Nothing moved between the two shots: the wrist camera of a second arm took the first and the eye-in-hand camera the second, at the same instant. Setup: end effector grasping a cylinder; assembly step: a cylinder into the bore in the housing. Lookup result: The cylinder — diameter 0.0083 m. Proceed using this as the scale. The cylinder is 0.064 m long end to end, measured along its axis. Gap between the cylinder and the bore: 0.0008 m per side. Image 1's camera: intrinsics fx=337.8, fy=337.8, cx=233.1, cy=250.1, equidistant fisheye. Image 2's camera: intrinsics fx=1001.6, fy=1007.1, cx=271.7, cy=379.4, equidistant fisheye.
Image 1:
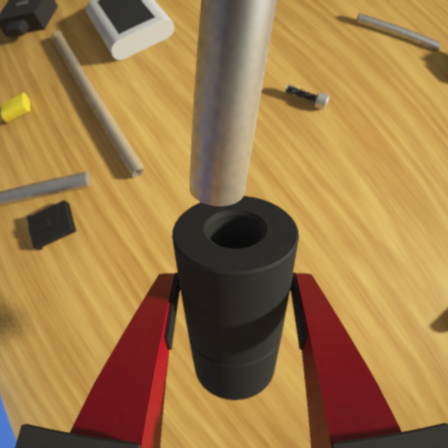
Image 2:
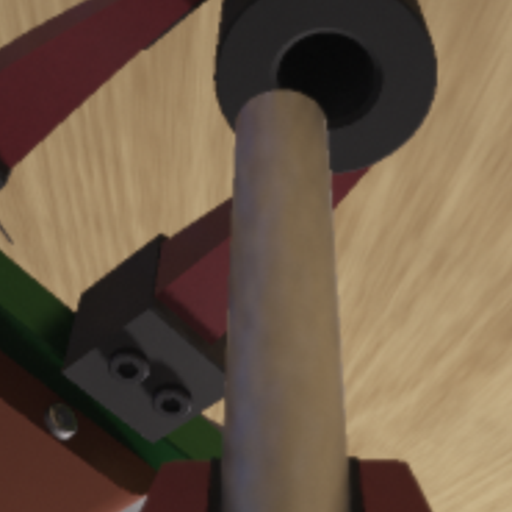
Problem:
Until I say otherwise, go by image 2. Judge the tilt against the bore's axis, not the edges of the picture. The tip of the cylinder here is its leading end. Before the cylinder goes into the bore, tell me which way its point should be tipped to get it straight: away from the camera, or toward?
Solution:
Away
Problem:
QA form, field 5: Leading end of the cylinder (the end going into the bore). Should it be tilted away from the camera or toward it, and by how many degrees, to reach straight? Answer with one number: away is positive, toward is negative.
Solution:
8°
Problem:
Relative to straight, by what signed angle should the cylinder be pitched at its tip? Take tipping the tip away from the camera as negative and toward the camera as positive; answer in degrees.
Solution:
-8°
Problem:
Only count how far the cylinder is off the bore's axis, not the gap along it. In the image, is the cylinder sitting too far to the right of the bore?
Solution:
No
